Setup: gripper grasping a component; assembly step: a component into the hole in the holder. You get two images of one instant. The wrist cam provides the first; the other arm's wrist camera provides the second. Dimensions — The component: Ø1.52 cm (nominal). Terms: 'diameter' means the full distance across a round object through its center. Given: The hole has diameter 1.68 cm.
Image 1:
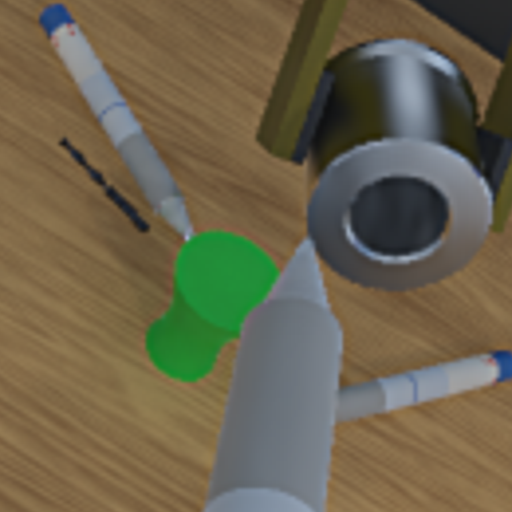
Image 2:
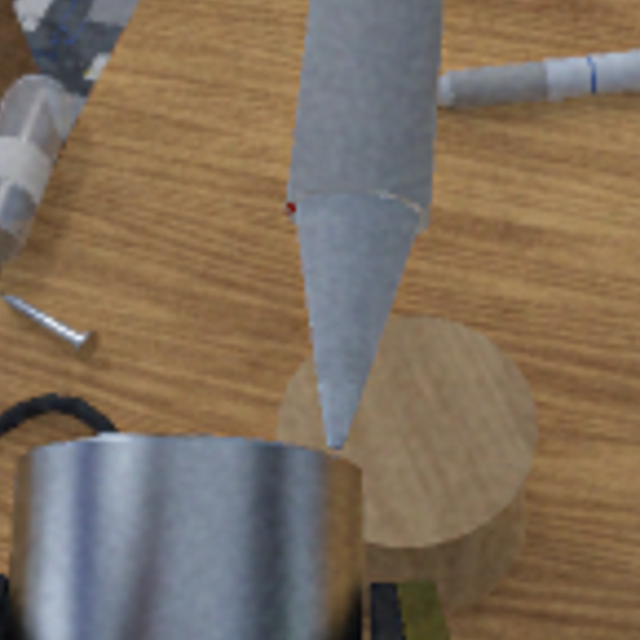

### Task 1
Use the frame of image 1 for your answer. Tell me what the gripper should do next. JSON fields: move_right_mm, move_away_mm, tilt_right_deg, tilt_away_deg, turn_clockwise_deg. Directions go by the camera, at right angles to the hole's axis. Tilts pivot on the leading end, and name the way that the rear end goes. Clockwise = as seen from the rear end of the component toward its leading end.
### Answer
{"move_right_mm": 15.4, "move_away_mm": -0.9, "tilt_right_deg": 5, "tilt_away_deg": 2, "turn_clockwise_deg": 0}
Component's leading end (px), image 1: (307, 242)
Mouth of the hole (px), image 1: (398, 220)
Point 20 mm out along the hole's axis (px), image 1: (406, 296)
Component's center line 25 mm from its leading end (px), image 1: (291, 338)
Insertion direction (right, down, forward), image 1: [-0.01, -0.68, 0.73]
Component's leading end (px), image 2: (335, 447)
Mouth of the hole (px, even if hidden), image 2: (188, 469)
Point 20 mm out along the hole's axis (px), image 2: (195, 265)
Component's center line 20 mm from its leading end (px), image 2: (353, 257)
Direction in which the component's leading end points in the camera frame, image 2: [-0.10, 0.89, -0.44]
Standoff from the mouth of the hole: 4 mm
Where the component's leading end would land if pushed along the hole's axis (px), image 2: (335, 484)
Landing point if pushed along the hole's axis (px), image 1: (307, 229)
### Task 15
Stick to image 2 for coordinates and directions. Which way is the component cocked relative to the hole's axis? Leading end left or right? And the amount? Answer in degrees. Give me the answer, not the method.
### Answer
6° left
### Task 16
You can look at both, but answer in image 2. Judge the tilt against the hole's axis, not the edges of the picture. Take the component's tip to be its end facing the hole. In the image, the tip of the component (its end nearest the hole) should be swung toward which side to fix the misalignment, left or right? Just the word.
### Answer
right
